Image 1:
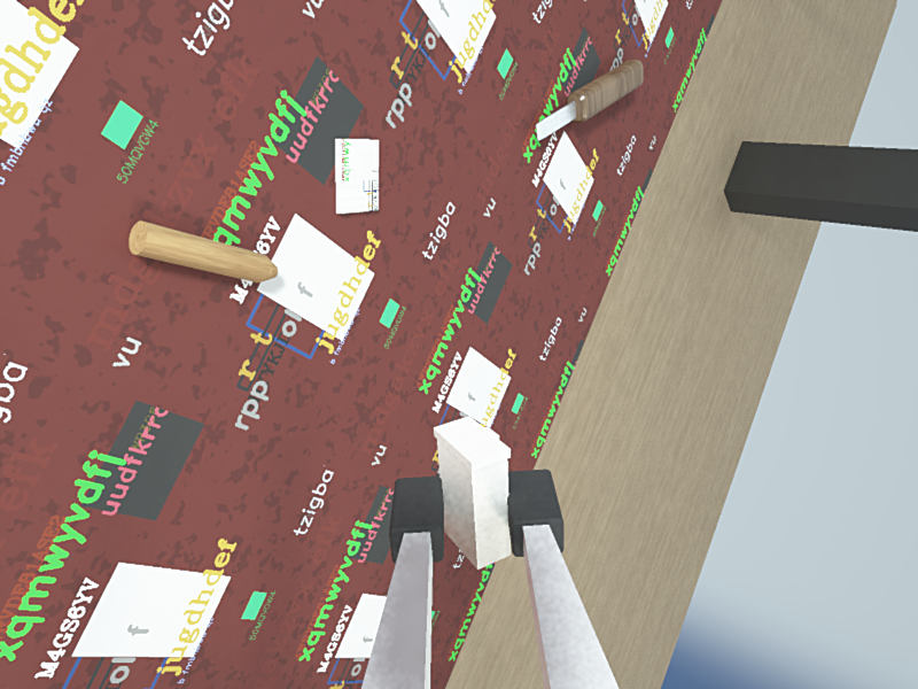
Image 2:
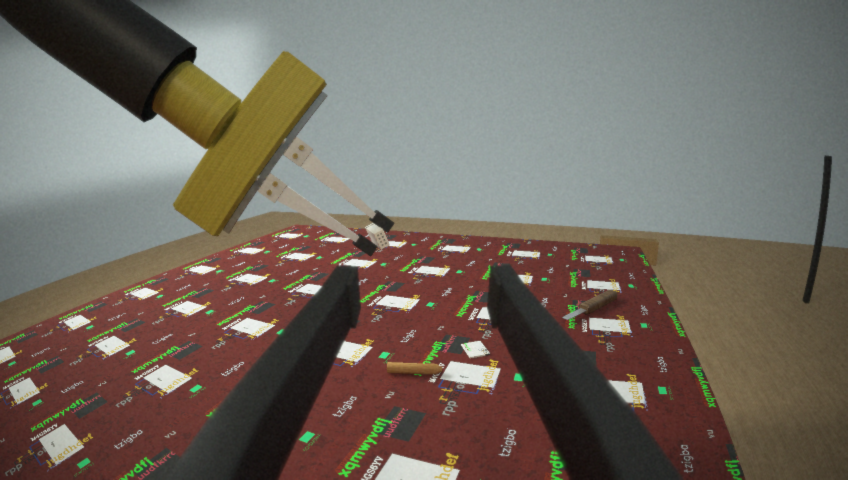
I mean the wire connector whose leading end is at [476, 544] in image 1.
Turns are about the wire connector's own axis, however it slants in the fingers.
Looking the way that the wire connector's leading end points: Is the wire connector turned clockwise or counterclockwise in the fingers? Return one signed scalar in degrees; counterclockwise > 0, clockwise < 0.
28

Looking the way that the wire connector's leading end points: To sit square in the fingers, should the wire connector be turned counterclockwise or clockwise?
clockwise

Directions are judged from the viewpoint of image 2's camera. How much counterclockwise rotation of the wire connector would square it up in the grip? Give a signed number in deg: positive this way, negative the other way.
28

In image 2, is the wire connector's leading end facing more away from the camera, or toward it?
toward

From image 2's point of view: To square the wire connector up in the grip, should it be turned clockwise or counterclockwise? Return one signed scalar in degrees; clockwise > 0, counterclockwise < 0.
-28
